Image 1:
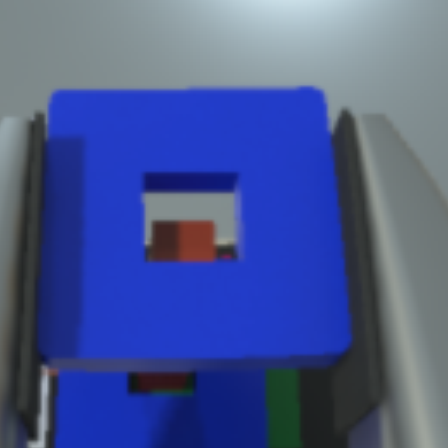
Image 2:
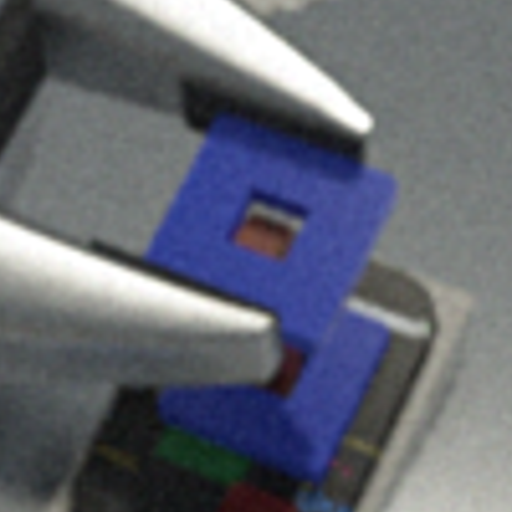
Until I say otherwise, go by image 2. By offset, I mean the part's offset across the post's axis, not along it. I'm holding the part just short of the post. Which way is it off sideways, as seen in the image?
Right.
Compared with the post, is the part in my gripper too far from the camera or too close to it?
It's too close to the camera.
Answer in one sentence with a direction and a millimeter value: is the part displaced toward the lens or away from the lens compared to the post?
It is displaced 1.2 mm toward the lens.
